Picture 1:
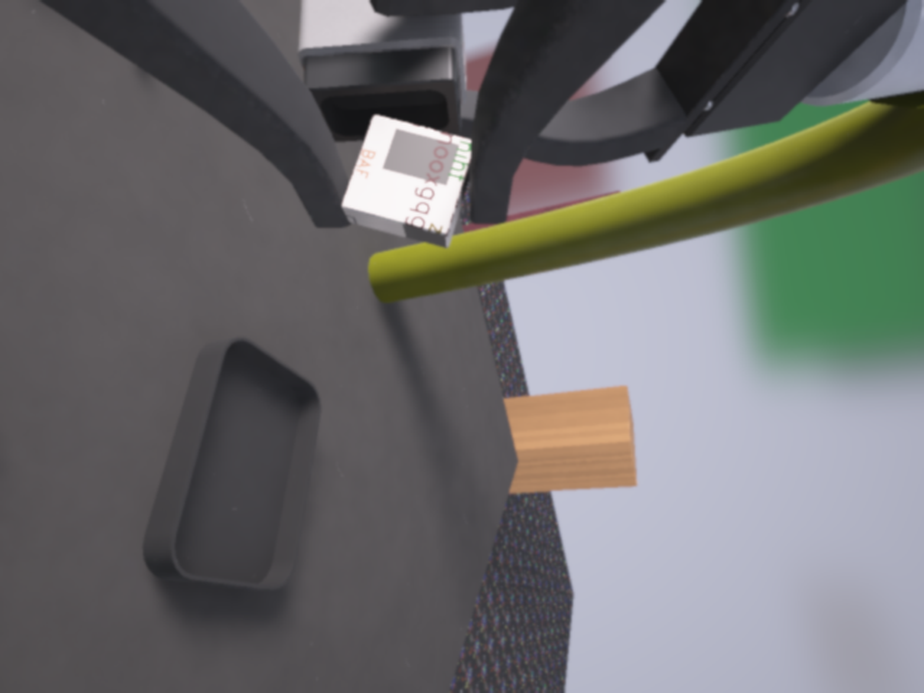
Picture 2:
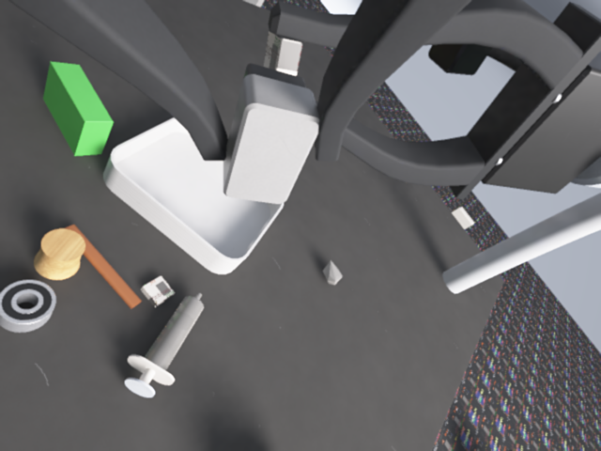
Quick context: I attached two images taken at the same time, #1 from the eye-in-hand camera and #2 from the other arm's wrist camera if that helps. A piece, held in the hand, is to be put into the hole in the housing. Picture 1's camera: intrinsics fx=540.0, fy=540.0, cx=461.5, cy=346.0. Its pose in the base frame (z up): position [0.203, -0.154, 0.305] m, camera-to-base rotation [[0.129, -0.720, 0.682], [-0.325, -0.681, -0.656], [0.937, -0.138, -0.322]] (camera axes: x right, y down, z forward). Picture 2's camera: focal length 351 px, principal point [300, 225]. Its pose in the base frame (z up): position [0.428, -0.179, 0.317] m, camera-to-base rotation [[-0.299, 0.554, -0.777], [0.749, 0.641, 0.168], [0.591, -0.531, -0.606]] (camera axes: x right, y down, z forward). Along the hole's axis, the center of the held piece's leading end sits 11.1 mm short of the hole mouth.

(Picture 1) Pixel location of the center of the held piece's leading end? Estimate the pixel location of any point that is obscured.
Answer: [425, 137]

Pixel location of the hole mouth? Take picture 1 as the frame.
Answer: [386, 114]

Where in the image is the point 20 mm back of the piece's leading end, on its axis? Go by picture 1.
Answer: [396, 225]

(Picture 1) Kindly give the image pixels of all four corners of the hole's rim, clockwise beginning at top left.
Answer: [315, 97], [445, 88], [450, 129], [334, 137]

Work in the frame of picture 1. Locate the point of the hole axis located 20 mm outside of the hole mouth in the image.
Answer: [385, 195]

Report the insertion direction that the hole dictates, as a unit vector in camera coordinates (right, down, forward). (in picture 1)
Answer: [-0.02, -0.97, 0.25]

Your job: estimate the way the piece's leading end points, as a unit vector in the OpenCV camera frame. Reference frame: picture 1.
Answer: [0.28, -0.94, 0.18]

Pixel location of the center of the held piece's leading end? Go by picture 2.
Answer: [286, 75]

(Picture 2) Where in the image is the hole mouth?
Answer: [263, 114]

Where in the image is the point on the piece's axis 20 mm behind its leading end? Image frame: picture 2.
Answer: [273, 63]

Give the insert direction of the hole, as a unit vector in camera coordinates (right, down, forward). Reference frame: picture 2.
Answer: [0.13, 0.78, -0.61]

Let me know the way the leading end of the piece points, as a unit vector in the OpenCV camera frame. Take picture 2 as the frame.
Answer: [0.27, 0.57, -0.78]

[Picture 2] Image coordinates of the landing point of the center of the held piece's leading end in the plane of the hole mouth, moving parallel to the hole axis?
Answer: [289, 93]

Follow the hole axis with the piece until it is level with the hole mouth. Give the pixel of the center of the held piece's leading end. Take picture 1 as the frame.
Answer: [425, 91]

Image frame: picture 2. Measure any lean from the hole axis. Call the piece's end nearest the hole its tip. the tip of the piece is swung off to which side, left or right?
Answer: right

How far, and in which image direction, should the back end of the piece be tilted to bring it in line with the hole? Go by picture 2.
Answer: 9.4° to the right

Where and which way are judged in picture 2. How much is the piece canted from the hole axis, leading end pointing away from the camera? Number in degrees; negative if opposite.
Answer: -15.3

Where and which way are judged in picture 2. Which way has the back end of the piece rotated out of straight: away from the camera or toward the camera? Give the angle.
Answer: Away from the camera, 15.3°

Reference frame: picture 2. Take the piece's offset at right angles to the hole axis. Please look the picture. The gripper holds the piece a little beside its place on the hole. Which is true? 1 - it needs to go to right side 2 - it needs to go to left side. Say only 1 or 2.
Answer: 2

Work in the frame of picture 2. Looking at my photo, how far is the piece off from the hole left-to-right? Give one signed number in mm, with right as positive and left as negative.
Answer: +10 mm

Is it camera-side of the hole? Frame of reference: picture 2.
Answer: Yes.

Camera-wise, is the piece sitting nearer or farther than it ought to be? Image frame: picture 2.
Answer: nearer

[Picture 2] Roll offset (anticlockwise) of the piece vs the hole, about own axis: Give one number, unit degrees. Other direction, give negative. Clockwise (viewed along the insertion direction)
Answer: -3.8

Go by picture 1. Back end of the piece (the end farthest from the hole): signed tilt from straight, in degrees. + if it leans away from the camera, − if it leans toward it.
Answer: 5.3°

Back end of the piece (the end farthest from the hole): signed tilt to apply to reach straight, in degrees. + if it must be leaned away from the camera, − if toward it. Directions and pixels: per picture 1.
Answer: -5.3°
